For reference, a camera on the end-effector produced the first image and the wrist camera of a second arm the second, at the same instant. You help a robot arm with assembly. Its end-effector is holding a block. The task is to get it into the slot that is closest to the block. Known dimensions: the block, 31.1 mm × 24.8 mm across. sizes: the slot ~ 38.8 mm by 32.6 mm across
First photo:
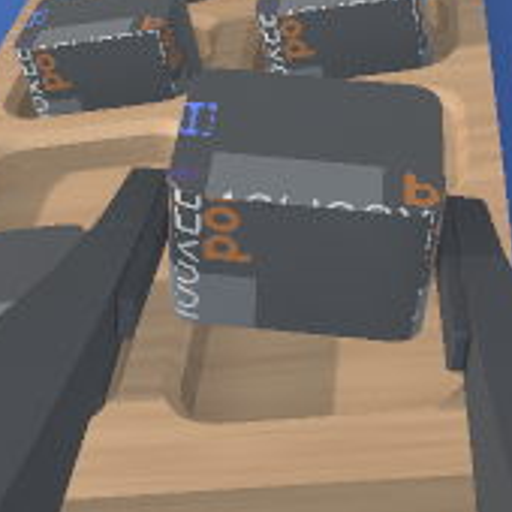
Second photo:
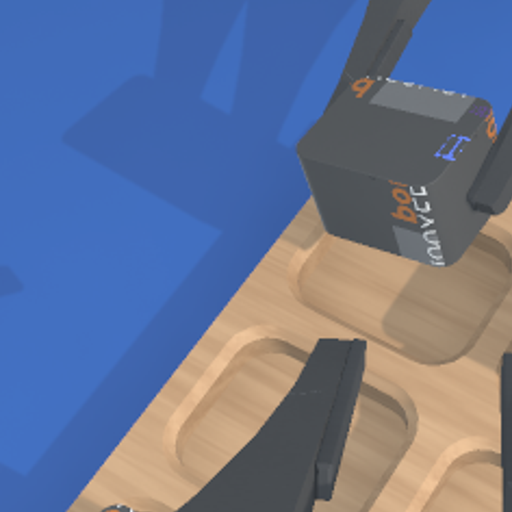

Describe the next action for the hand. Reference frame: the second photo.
Swing the block's back end 10° right and 12° toward the camera, pivoting on its bottom. Shift the block 4 mm toward the camera. Then guide it straight in.
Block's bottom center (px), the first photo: (301, 262)
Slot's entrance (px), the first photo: (322, 319)
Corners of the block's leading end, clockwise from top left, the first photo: (194, 188), (421, 209), (423, 346), (164, 320)
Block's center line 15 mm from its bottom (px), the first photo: (308, 171)
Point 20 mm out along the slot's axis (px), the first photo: (295, 202)
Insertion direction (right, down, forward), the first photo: [0.20, 0.83, 0.52]
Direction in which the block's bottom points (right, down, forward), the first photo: [-0.04, 0.78, 0.62]
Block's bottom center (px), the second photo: (415, 208)
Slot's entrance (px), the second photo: (404, 266)
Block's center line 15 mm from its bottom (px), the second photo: (398, 150)
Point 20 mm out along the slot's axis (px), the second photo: (401, 208)
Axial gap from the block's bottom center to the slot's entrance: 14 mm
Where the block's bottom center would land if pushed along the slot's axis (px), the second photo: (416, 248)
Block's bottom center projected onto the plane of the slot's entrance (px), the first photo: (320, 344)
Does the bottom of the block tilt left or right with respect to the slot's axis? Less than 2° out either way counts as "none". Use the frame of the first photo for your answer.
Left
